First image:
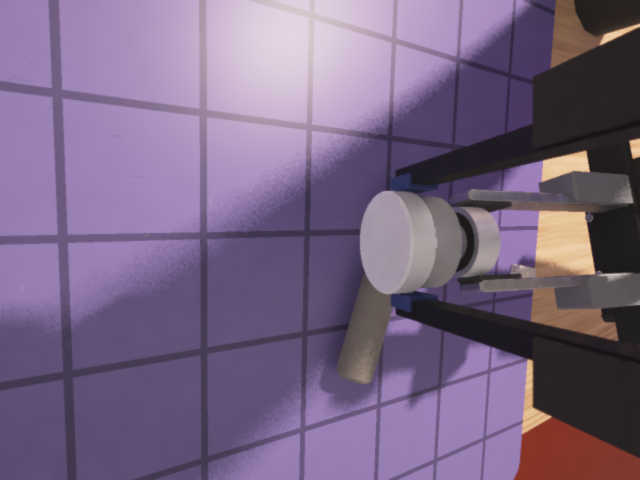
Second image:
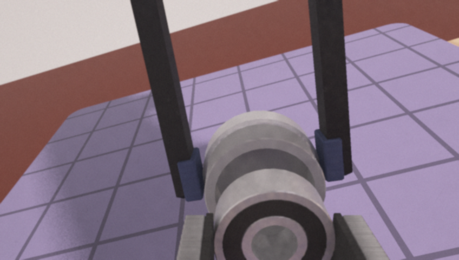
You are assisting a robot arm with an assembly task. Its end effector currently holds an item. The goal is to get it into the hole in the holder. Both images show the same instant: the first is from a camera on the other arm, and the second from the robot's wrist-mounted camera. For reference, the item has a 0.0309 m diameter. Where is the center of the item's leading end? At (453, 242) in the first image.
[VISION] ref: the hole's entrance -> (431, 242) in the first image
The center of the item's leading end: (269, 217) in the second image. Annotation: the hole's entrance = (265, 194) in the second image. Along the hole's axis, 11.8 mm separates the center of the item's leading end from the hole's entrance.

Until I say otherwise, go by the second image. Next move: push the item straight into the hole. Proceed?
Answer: Yes. It's lined up and straight, so guide it straight in.
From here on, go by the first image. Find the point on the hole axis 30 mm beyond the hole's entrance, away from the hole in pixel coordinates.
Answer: (486, 241)
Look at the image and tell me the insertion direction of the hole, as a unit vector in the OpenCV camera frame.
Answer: [-0.93, 0.01, -0.36]
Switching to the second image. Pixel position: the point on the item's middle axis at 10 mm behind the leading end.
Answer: (273, 240)
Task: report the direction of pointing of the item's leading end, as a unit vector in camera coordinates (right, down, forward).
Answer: [0.00, -0.34, 0.94]
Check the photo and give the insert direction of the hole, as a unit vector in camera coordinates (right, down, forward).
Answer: [0.00, -0.34, 0.94]
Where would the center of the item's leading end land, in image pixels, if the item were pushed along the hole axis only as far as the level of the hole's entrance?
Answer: (265, 195)
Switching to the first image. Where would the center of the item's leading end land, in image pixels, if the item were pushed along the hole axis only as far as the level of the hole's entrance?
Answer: (430, 242)
